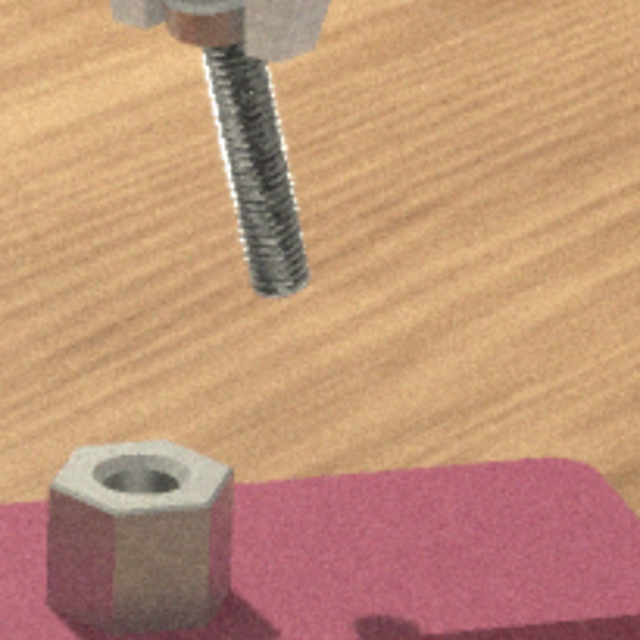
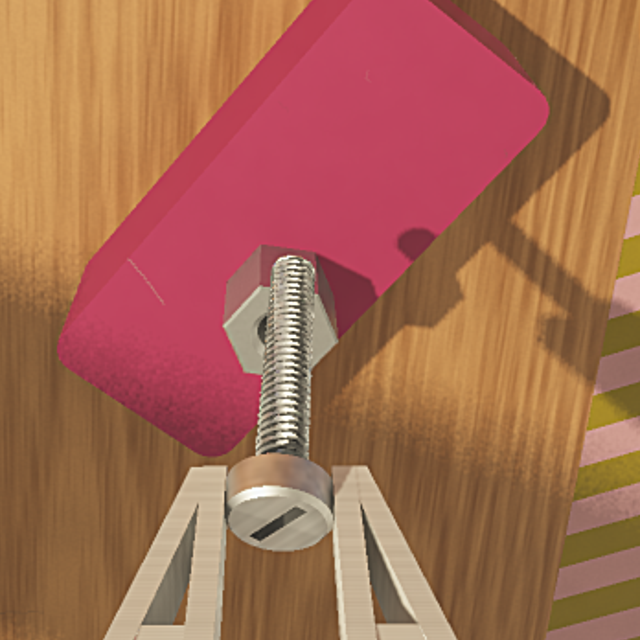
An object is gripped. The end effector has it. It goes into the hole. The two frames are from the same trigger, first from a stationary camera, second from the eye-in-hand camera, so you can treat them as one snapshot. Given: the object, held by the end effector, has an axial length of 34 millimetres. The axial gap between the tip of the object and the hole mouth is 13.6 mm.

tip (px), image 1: (281, 283)
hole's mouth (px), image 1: (142, 474)
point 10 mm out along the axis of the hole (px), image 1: (144, 375)
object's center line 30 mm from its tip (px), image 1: (226, 14)
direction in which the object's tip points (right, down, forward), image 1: [0.17, 0.86, 0.49]
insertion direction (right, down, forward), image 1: [-0.04, 0.95, 0.32]
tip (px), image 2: (293, 269)
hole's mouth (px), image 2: (280, 335)
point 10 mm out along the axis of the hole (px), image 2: (281, 378)
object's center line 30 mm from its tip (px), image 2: (279, 486)
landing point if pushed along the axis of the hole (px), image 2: (291, 219)
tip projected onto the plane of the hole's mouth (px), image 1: (276, 413)

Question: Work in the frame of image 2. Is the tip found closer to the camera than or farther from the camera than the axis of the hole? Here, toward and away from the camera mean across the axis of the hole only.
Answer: closer

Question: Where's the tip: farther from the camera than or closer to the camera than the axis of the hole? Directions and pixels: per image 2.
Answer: closer

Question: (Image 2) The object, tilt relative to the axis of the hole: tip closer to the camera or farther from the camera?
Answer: closer

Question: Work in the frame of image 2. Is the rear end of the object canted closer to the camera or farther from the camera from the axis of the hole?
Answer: farther
